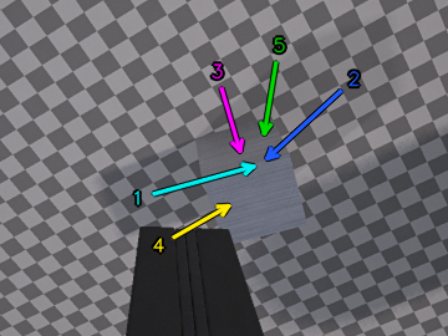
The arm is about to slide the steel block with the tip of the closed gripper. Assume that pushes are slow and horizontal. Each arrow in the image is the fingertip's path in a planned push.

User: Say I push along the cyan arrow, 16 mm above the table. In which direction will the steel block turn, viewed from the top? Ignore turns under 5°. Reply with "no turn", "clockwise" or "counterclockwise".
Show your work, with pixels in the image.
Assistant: The push goes from (153, 193) to (253, 166).
In the image, it goes mostly right.
The center of mass is at (248, 179).
The push's line passes above the center of mass.
Pushing right, above the center of mass, turns it clockwise.
Answer: clockwise
